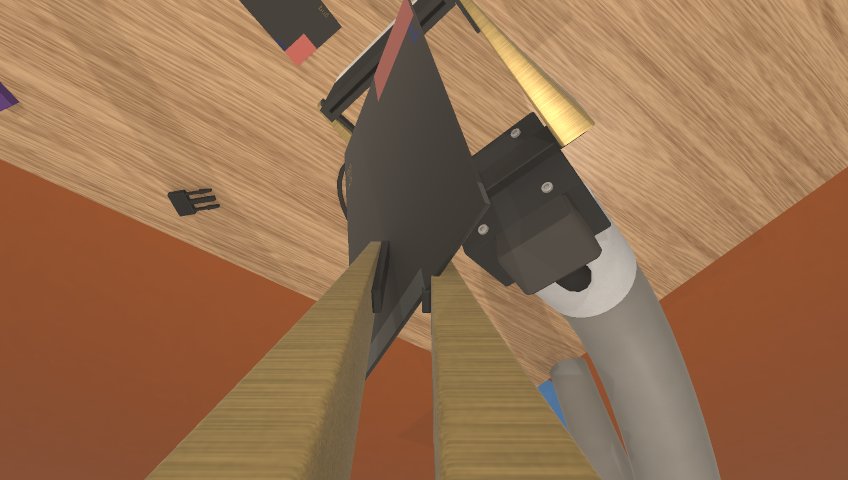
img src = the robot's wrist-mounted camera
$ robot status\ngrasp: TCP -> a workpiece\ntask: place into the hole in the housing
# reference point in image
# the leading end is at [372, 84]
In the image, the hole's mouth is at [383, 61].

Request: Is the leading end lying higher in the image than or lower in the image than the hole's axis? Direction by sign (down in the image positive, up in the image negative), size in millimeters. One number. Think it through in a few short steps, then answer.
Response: Leading end at [372, 84], hole at [383, 61]
Gap along the axis ≈ 21.1 mm
Pushed straight in, it lands at [377, 66]
Its miss has a component of 5.5 px down in the image
Scale that way ≈ 3.04 px/mm
Offset = 5.5 / 3.04 = 1.8 mm
Final answer: 1.8
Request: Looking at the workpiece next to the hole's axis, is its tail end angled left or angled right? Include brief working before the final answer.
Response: Leading end at [372, 84]
50 mm back along its center line: [387, 186]
If it were straight, that would be at [353, 151]
The difference has a component of 31.5 px right
At about 4.53 px/mm, that's 31.5 / 4.53 = 7.0 mm
Its tail end leans asin(7.0 / 50) = 8° that way, so its leading end points left
Final answer: right
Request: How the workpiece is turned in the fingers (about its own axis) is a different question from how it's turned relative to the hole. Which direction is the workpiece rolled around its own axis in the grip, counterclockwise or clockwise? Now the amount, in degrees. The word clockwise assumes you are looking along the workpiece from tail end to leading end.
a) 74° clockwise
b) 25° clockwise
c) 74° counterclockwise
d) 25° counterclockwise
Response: b
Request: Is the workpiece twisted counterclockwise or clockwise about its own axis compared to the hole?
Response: counterclockwise
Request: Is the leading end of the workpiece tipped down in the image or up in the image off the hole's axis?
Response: up
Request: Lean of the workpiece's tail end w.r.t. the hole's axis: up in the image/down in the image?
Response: down
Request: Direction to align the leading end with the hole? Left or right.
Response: right
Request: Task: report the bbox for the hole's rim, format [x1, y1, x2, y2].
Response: [330, 2, 443, 112]
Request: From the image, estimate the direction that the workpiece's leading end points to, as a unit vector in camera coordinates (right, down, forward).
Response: [-0.14, -0.71, 0.69]
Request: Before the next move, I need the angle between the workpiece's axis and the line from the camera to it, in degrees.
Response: 26
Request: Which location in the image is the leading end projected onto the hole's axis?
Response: [379, 78]
